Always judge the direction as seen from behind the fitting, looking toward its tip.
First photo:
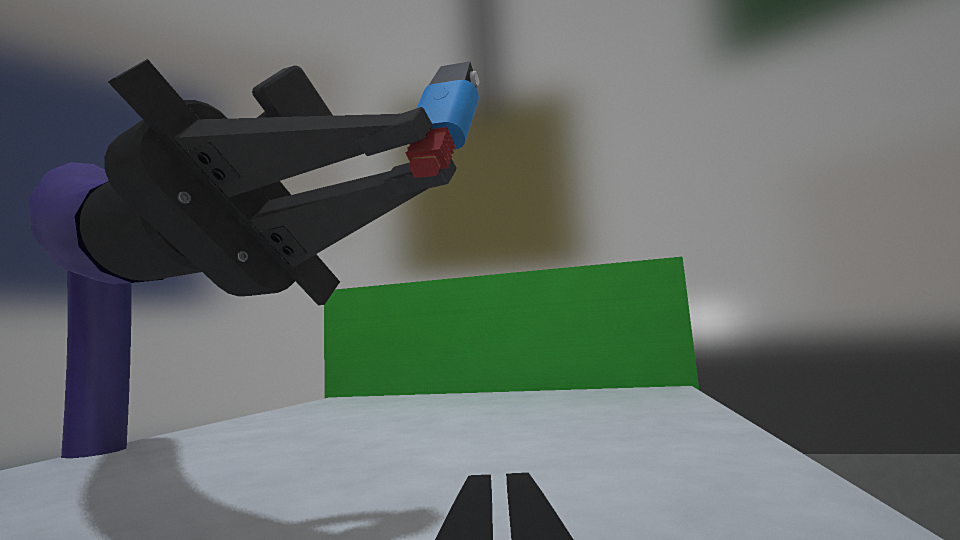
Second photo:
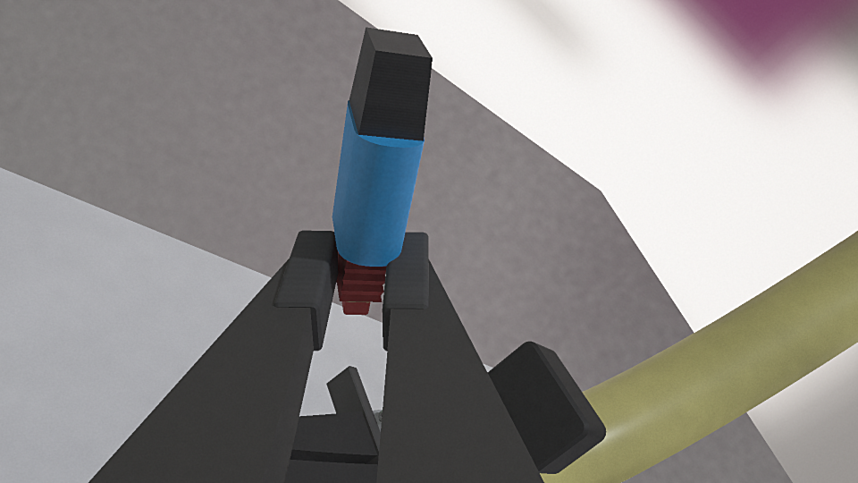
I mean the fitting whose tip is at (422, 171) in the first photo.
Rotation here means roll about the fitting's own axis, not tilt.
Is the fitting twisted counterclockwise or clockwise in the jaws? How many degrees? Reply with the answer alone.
11.6° counterclockwise
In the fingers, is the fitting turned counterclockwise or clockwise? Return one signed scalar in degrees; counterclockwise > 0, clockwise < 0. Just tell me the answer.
11.6
